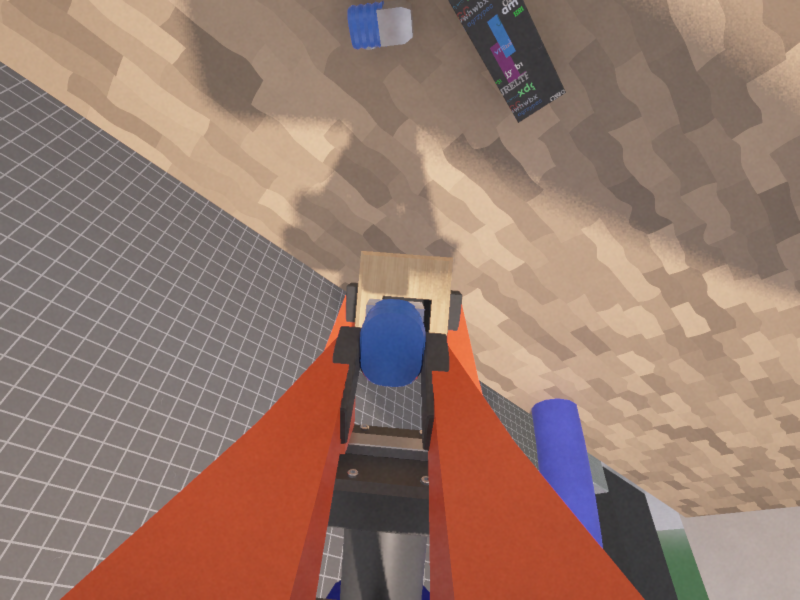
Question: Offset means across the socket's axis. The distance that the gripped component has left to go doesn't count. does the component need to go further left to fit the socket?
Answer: no
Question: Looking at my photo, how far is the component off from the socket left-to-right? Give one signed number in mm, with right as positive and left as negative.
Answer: -4.2 mm
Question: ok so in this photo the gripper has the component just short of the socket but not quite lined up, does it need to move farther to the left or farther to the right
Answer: farther to the right
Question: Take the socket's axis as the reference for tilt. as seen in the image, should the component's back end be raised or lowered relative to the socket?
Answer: it should be raised.
